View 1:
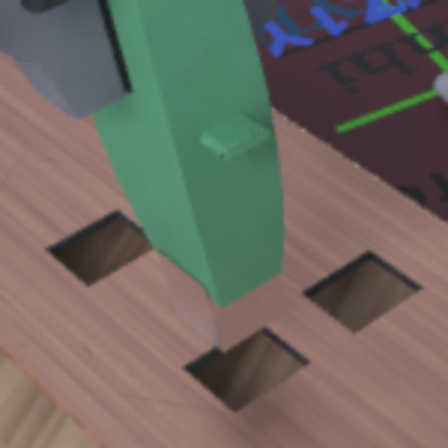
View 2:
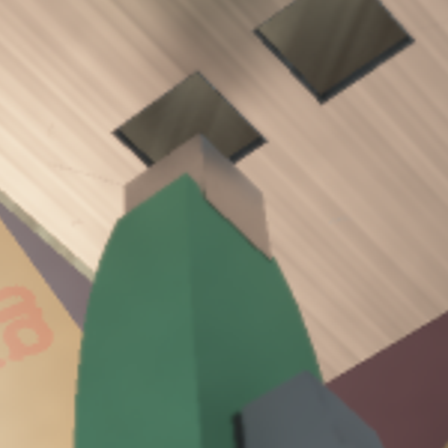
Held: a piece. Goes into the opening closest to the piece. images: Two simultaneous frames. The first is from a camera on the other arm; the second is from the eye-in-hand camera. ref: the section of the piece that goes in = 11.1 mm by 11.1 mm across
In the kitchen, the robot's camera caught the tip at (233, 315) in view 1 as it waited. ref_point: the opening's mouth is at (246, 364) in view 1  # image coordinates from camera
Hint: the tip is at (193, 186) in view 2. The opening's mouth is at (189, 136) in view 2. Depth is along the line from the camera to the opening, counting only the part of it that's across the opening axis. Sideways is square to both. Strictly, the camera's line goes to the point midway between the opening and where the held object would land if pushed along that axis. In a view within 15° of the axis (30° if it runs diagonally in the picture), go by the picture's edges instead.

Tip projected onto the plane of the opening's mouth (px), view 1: (246, 364)
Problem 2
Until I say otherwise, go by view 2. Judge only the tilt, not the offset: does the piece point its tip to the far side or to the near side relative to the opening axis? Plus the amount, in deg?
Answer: 0°
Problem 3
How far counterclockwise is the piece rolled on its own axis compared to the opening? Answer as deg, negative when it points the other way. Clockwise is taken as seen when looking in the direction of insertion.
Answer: 0
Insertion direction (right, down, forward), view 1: [0.05, 0.79, 0.61]
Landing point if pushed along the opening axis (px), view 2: (189, 136)
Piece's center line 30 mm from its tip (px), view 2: (206, 375)
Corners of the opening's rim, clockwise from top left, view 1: (184, 367), (257, 321), (308, 362), (235, 410)
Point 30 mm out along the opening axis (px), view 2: (201, 306)
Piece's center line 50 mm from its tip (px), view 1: (154, 16)
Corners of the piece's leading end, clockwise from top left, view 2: (127, 182), (199, 132), (258, 190), (186, 238)
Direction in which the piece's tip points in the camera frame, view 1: [0.05, 0.79, 0.61]
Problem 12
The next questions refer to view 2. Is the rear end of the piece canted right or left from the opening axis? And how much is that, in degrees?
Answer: 0°
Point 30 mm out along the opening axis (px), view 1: (204, 204)
